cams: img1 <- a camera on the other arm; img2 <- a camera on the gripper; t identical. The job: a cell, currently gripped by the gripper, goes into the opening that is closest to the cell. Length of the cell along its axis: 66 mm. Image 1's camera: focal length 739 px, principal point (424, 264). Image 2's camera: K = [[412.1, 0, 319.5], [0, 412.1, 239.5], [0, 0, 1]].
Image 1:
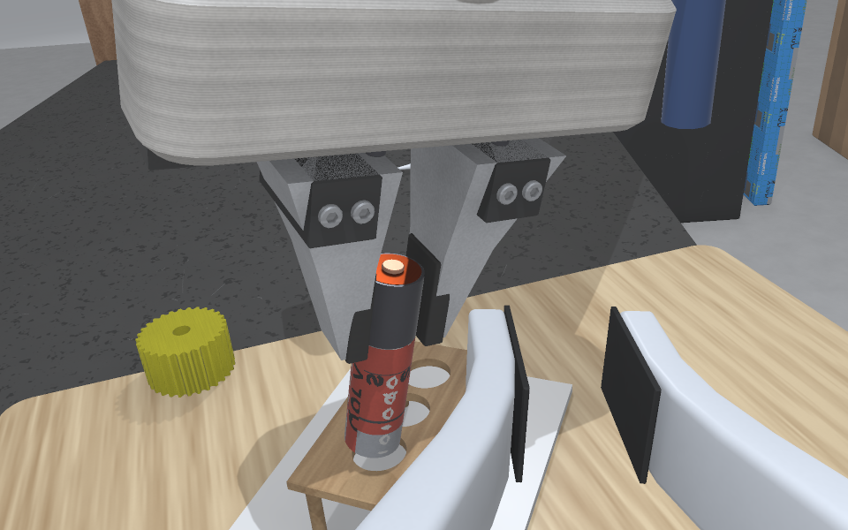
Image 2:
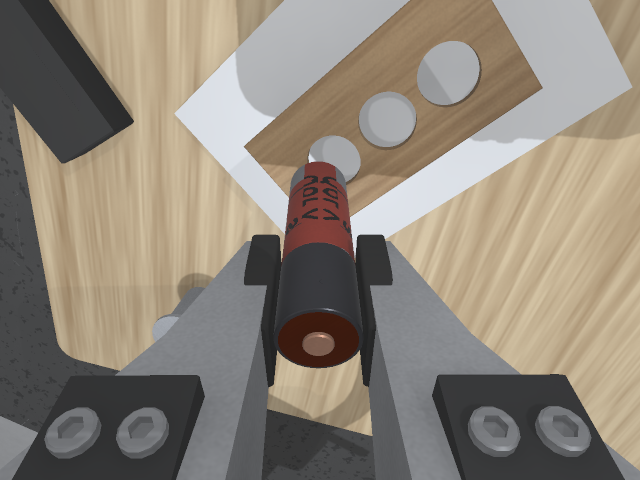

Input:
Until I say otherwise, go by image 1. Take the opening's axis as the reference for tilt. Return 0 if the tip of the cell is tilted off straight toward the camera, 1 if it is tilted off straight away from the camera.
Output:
1
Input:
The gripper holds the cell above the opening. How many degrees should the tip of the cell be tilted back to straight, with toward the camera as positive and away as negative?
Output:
+3°
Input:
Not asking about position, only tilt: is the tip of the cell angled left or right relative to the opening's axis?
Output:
Left
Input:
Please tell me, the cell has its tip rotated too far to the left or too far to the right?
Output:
Too far to the left.
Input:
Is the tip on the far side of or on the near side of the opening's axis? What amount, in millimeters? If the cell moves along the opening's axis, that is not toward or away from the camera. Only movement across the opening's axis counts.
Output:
5.6 mm to the near side
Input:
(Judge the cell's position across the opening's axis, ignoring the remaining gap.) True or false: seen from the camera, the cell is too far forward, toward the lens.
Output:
True
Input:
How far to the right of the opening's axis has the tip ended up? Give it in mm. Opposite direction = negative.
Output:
-1.7
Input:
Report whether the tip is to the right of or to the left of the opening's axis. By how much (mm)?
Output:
1.7 mm left
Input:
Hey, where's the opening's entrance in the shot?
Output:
(379, 450)
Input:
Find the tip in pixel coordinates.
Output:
(372, 438)
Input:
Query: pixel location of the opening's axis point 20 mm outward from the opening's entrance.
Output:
(373, 405)
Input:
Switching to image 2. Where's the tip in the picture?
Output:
(318, 186)
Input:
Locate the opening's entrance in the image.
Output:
(333, 162)
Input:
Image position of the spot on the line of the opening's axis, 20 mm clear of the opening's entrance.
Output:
(325, 183)
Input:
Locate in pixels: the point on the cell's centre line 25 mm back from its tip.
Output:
(318, 229)
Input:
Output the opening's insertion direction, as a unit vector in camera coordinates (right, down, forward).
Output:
[0.15, -0.48, 0.86]
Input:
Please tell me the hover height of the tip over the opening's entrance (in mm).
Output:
11.0
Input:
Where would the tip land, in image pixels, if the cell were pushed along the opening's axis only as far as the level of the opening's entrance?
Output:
(323, 174)
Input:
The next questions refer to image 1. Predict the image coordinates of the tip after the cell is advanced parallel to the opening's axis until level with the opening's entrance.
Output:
(375, 463)
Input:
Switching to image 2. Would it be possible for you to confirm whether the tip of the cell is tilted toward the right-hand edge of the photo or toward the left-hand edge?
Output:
It is tilted toward the left-hand edge.
